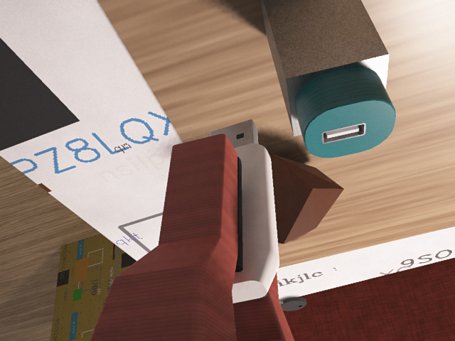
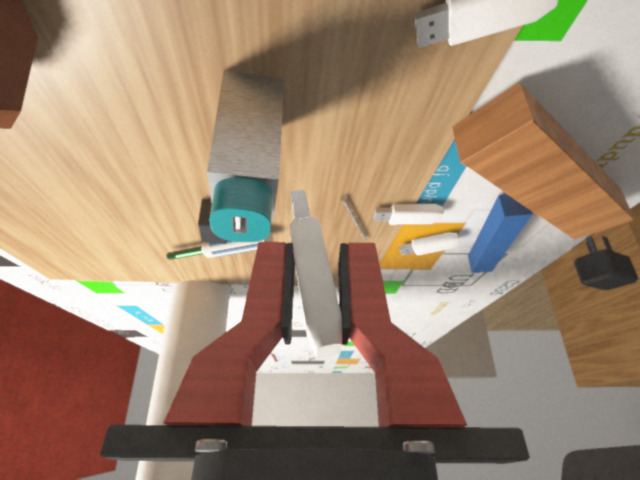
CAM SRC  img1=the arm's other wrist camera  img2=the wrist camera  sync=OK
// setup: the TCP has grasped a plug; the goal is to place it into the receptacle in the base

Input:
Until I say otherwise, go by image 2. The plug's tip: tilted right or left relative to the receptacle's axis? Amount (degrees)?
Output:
Left, 9.7°

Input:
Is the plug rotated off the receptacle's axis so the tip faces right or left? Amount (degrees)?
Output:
Left, 9.7°

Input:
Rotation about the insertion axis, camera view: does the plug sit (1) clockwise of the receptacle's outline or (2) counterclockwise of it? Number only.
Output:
2

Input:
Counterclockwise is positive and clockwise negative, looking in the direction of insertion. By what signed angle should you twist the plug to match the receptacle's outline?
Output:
-9.7°

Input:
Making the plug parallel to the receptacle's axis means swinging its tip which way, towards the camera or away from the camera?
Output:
Towards

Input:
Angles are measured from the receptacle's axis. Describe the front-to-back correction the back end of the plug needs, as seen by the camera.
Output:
Leaning away from the camera

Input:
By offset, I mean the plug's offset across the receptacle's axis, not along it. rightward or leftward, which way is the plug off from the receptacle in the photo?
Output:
rightward

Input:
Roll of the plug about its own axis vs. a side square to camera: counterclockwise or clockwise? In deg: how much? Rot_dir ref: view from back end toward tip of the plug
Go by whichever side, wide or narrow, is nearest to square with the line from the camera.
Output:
Clockwise, 4.3°

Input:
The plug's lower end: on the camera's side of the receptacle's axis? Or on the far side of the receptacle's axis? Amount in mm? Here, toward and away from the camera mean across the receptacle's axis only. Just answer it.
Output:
Camera's side, 31 mm

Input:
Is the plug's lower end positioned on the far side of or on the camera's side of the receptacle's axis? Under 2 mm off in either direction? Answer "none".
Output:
Camera's side
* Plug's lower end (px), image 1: (233, 131)
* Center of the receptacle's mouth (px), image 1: (343, 133)
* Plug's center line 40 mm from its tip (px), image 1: (233, 256)
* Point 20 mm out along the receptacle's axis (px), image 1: (363, 187)
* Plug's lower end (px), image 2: (298, 202)
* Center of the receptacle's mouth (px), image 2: (239, 225)
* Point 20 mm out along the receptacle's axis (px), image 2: (234, 271)
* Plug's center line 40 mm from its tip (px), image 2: (322, 320)
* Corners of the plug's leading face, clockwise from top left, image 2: (290, 191), (304, 189), (305, 211), (292, 213)
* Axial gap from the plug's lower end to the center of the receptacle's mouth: 7 mm
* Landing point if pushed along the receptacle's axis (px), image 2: (298, 184)
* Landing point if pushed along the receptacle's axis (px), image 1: (230, 112)

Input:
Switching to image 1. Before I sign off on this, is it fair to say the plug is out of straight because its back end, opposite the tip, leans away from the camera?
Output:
No
